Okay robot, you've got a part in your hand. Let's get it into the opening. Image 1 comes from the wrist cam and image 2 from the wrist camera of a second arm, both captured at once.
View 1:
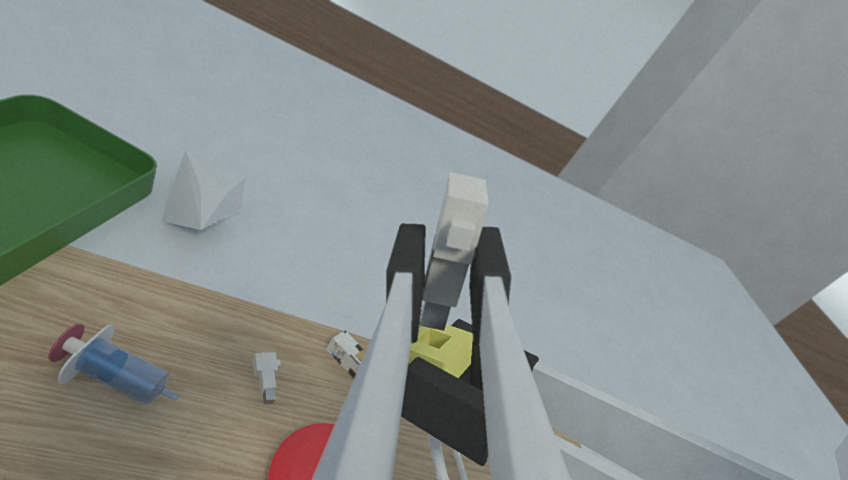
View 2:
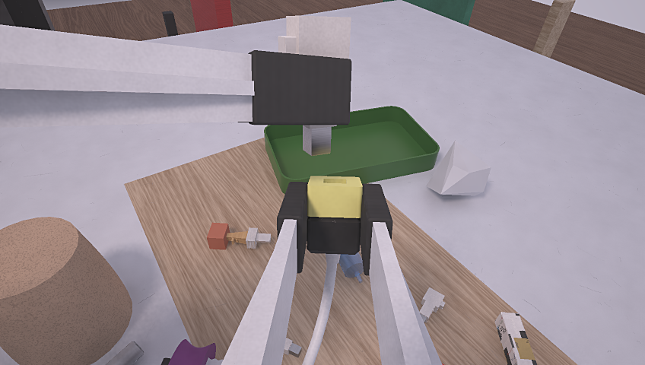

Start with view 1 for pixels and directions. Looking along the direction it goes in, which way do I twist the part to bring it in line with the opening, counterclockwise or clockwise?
Twist it 28.5° clockwise.

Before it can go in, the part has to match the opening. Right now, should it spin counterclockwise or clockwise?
clockwise

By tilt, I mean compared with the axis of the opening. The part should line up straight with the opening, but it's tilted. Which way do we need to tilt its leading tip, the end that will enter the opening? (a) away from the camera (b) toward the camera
b

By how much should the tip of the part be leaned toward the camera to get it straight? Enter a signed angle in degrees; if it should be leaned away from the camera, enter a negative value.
5.7°

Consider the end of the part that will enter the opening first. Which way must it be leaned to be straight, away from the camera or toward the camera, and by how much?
Toward the camera, 5.7°

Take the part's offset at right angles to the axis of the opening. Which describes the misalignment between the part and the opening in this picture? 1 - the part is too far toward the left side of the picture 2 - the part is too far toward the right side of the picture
1

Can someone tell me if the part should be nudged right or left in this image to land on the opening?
It should be nudged right.

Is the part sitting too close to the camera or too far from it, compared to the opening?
Too close

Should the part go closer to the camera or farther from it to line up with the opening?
Farther

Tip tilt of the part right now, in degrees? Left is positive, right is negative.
+10.6°
